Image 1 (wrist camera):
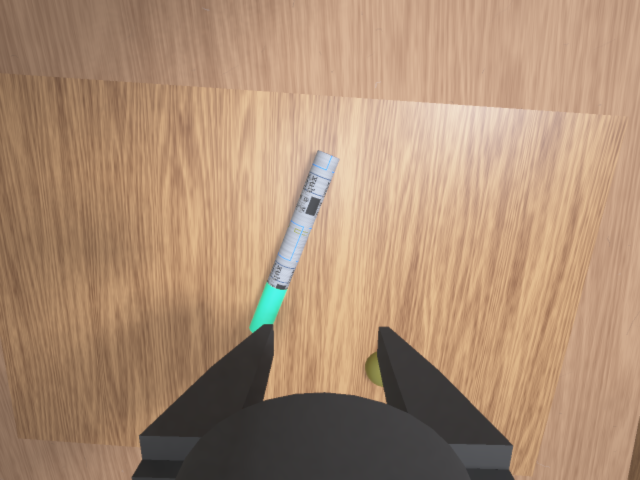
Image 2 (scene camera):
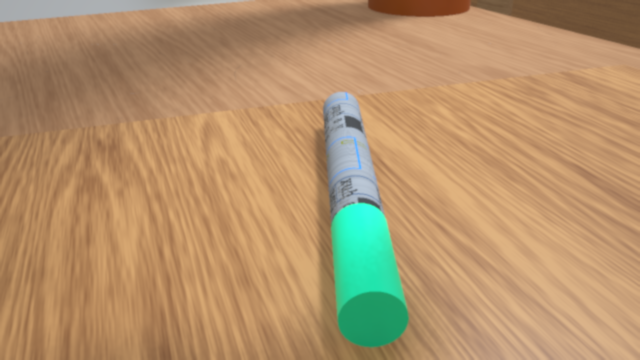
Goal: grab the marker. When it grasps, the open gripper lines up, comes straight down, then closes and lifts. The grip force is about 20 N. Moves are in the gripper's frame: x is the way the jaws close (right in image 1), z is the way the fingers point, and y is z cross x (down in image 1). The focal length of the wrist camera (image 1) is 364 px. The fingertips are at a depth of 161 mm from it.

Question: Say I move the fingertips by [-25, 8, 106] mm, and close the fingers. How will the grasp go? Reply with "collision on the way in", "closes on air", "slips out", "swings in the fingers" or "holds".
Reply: holds

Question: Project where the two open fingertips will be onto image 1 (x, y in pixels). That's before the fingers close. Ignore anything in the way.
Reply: [260, 273] and [323, 274]
